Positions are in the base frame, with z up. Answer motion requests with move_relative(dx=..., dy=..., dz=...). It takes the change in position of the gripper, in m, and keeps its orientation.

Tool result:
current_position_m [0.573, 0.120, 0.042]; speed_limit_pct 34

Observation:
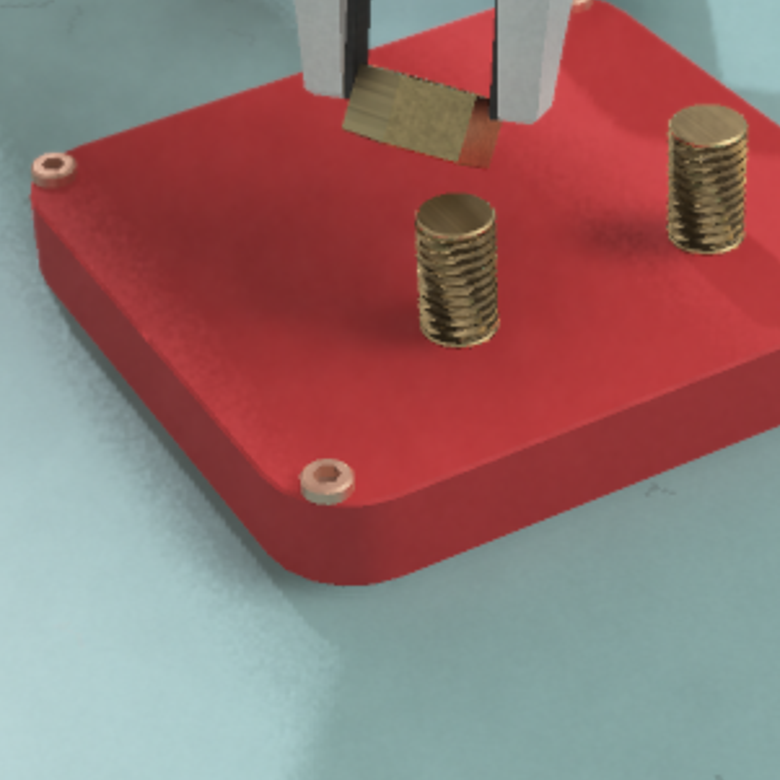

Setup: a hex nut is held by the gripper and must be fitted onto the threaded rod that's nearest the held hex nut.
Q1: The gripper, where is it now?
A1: [0.573, 0.120, 0.042]

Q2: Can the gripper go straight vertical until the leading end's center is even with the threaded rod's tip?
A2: move_relative(dx=0.000, dy=0.000, dz=-0.007)
